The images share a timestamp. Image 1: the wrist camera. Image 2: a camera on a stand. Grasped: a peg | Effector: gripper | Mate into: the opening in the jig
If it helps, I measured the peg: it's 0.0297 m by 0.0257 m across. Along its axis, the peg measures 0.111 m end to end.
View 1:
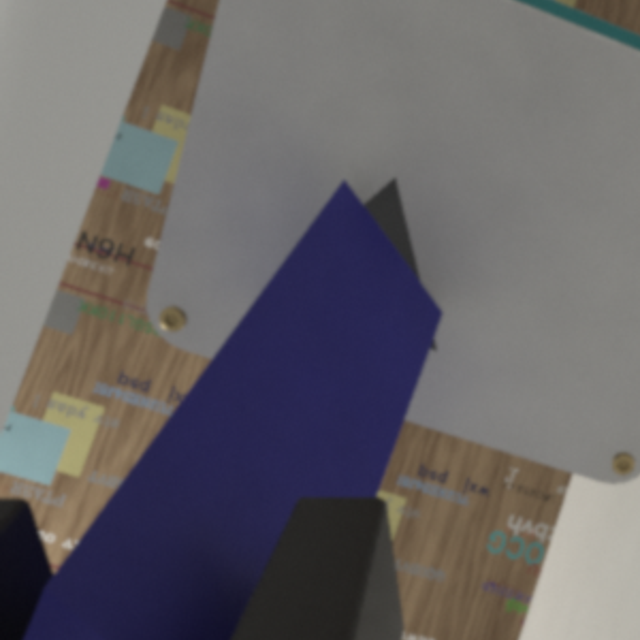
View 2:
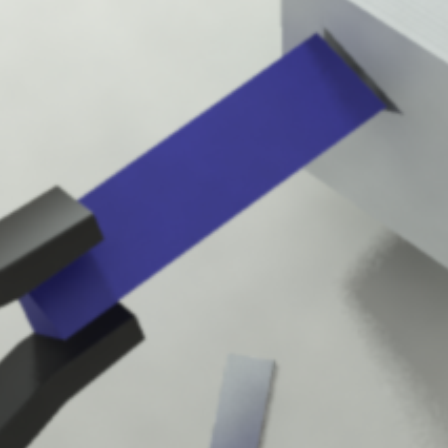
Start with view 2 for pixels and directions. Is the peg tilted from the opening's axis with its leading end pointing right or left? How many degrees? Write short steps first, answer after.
Leading end at [348, 83]
50 mm back along its center line: [209, 182]
If it were straight, that would be at [232, 200]
The difference has a component of 28.7 px left
At about 3.67 px/mm, that's 28.7 / 3.67 = 7.8 mm
Its back end leans asin(7.8 / 50) = 9° that way, so its leading end points right
Final answer: 9° right
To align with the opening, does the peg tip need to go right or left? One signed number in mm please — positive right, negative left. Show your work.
Leading end at [348, 83], opening at [350, 79]
Gap along the axis ≈ 2.4 mm
Pushed straight in, it lands at [353, 78]
Its miss has a component of 1.7 px right
Scale that way ≈ 3.55 px/mm
Offset = 1.7 / 3.55 = 0.5 mm
Final answer: -0.5
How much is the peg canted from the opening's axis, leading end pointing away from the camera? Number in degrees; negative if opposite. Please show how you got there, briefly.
If it were straight, the peg would be seen about 63° from end-on
It's seen about 67° from end-on
Its back end leans 67 - 63 = 4° away from the camera, so its leading end points towards the camera
Final answer: -4
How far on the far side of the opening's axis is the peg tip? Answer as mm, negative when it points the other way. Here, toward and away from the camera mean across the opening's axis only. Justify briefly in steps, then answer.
View 2: leading end at [348, 83], opening at [350, 79]
View 1: leading end at [356, 269], opening at [365, 275]
Let g be the gap along the axis, d the offset away from view 2's camera, and s the offset to the right in view 2
s ≈ 0.5 mm
In view 2 it looks 1.3 mm out along the axis: 0.89 g + 0.46 d = 1.3
In view 1 it looks -1.7 mm across the axis (right is positive): 1.0 d + 0.08 s = -1.7
Solving: g = 2.4 mm, d = -1.7 mm
Final answer: -1.7
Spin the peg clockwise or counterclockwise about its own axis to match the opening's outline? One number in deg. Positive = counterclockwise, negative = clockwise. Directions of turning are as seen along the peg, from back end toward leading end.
-21
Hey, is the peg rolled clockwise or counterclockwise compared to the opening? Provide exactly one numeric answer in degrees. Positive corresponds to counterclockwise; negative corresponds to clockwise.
21
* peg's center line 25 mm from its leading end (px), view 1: [322, 329]
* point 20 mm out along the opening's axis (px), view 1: [344, 303]
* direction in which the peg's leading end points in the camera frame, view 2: [0.79, -0.55, 0.28]
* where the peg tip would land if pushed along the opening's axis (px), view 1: [359, 266]
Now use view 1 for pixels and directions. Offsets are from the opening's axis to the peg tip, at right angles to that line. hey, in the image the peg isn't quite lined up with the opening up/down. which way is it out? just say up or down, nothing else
up
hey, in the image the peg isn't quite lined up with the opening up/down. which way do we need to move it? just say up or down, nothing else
down
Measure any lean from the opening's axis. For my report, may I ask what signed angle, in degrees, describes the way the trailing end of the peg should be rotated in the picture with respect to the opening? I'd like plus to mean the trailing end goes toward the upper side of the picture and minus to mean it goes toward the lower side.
+10°
